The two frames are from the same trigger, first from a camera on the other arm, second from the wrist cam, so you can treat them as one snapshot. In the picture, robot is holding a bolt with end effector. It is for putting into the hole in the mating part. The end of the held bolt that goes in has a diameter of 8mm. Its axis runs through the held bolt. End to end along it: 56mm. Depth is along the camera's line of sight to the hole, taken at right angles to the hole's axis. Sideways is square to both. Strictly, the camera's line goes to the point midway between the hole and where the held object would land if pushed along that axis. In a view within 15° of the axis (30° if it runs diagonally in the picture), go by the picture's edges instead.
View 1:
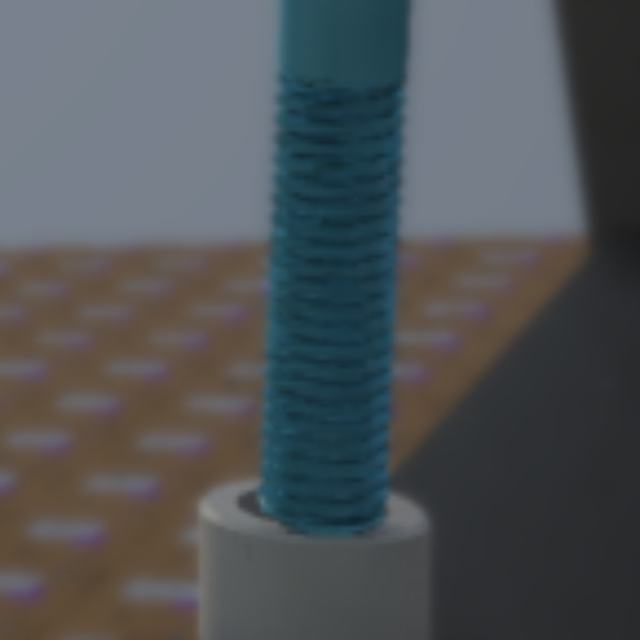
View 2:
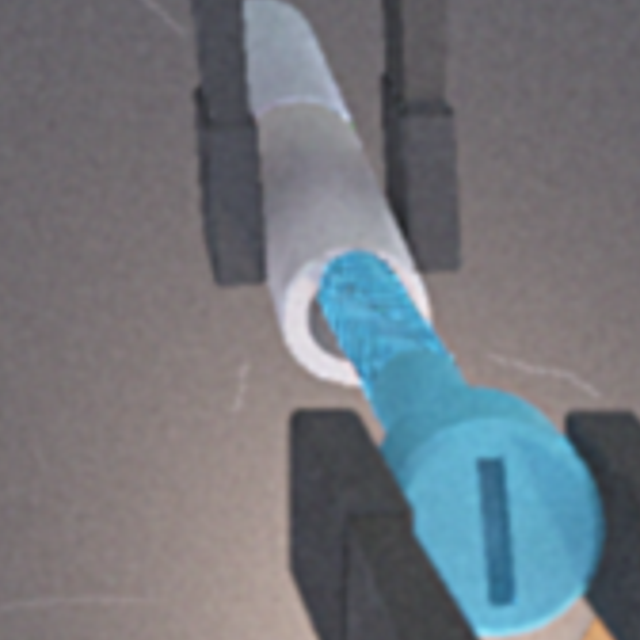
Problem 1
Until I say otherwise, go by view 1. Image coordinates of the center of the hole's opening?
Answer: (312, 506)

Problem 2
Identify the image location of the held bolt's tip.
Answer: (322, 508)

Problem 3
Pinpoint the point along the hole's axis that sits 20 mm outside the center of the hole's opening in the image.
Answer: (309, 192)

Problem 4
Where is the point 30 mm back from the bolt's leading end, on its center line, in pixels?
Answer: (342, 47)

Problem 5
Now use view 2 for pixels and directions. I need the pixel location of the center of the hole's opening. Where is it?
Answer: (355, 317)

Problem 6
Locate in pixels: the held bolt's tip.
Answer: (358, 289)

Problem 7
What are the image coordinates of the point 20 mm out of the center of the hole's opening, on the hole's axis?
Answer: (397, 433)

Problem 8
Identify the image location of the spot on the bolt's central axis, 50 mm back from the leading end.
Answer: (478, 499)

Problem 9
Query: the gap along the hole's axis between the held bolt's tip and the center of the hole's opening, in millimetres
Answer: 0.8 mm

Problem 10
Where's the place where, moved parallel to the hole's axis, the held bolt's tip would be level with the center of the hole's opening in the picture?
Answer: (356, 285)

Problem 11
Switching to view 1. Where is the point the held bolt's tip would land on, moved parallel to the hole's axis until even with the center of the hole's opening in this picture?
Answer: (322, 521)

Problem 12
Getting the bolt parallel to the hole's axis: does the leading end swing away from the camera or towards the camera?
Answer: Towards

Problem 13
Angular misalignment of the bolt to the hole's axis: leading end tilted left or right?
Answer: Left

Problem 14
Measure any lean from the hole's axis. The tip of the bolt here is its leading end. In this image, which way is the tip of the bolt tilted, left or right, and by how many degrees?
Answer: Left, 3 degrees

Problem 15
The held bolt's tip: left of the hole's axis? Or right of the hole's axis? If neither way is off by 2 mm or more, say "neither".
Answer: neither

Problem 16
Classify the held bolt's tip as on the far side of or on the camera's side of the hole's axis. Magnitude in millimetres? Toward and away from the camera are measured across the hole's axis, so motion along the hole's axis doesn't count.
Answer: Camera's side, 3.3 mm

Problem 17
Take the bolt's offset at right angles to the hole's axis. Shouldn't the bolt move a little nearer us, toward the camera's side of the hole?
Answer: No
